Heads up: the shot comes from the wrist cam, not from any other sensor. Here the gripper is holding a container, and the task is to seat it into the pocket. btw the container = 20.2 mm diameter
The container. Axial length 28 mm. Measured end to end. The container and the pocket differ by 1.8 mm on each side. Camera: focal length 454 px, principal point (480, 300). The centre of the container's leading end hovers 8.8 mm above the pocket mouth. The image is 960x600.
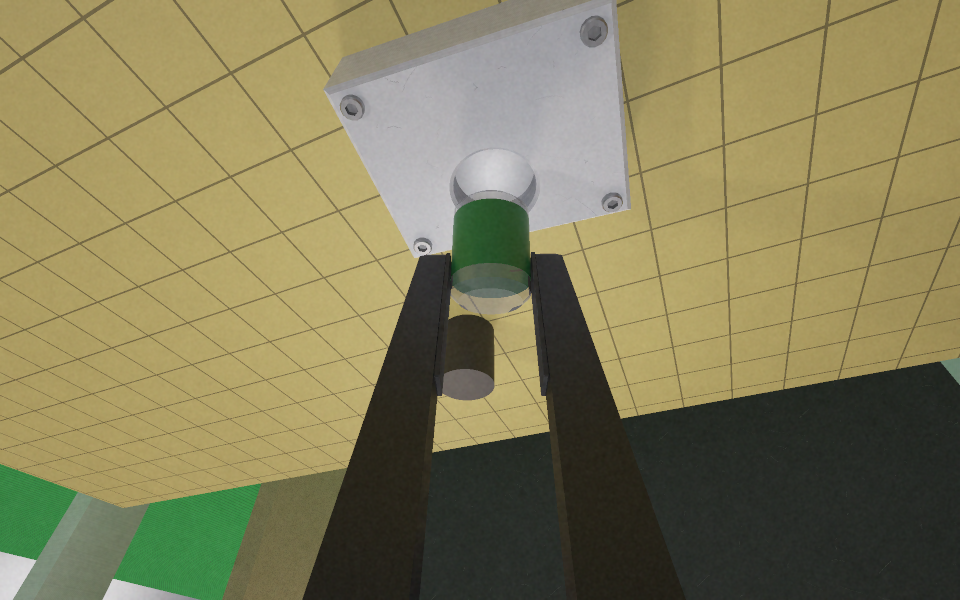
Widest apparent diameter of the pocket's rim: 83 px
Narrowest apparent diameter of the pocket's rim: 71 px
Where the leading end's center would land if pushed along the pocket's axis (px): (491, 190)
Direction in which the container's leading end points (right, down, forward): [0.02, -0.92, 0.40]
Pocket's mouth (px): (494, 189)
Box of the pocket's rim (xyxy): [453, 151, 536, 222]
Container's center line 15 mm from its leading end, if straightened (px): (491, 243)
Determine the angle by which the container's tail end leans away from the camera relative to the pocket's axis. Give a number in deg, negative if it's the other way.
19
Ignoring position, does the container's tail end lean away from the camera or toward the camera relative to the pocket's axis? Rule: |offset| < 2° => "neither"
Away
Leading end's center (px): (491, 208)
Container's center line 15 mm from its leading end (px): (490, 256)
